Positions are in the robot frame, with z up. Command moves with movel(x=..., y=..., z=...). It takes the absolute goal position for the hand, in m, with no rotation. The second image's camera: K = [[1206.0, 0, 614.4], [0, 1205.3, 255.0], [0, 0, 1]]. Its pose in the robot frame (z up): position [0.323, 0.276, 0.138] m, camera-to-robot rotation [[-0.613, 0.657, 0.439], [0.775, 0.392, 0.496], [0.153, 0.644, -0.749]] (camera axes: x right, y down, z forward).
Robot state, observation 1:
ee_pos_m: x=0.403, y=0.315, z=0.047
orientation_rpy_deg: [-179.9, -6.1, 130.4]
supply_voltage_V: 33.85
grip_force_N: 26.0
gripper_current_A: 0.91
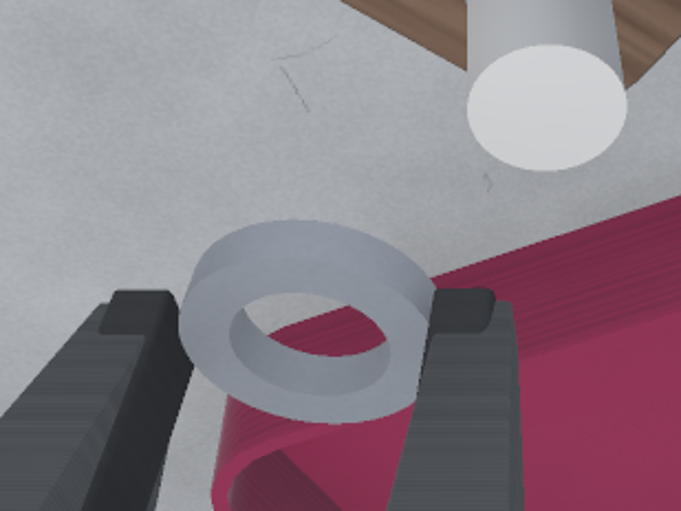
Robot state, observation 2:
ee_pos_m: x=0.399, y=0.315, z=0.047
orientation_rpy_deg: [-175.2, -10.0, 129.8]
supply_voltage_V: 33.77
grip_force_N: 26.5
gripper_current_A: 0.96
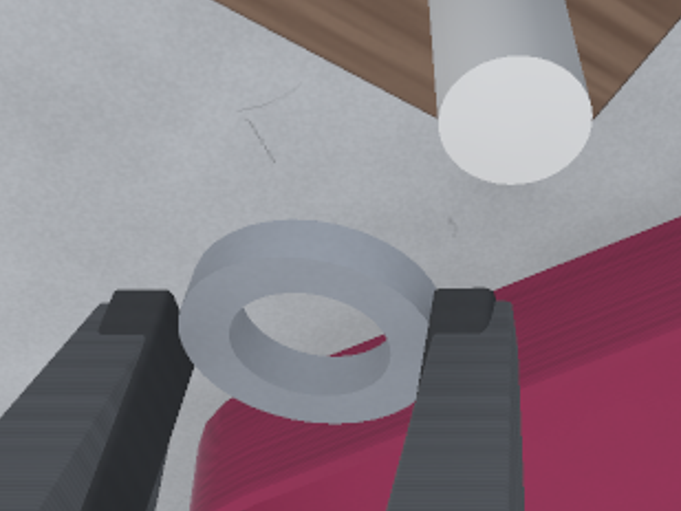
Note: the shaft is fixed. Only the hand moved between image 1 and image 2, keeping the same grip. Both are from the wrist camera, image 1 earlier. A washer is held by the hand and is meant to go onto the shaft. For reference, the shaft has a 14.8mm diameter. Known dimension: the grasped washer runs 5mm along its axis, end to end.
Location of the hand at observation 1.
x=0.403, y=0.315, z=0.047
